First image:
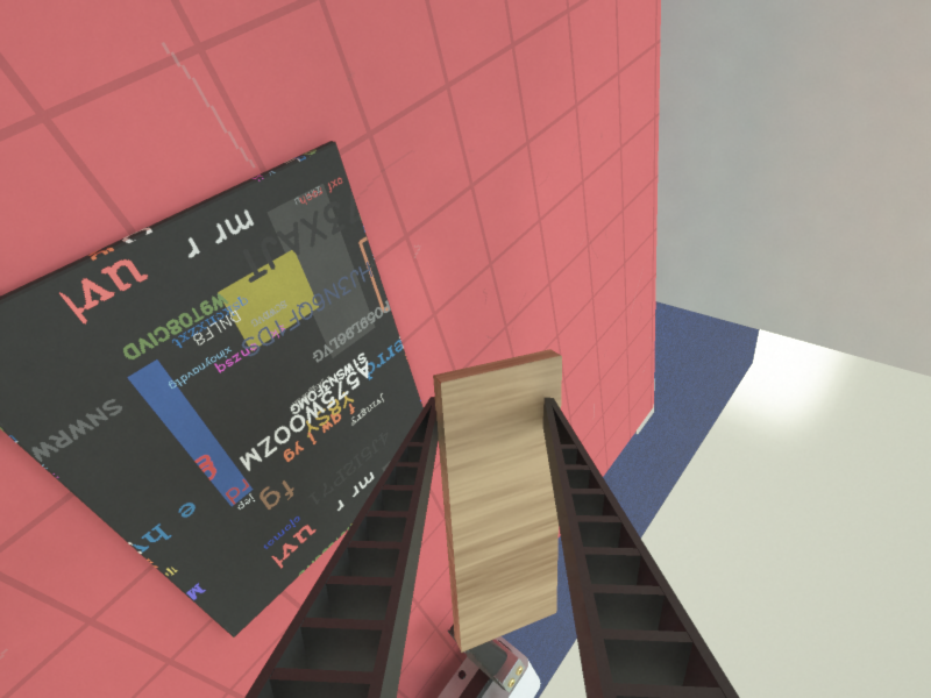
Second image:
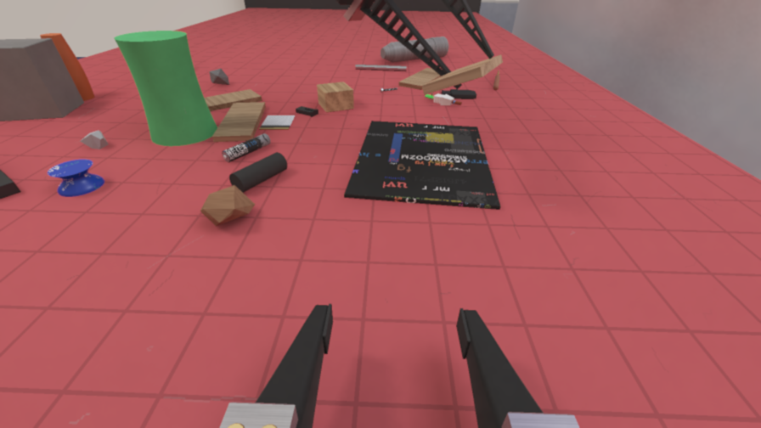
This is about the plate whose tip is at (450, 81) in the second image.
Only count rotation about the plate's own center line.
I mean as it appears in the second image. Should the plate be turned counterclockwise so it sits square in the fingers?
yes
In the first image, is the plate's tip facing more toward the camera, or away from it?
away
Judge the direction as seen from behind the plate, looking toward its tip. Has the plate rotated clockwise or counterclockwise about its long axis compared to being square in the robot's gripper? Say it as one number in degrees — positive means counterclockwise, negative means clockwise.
26
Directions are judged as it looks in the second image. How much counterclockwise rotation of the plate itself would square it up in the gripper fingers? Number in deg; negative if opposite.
26
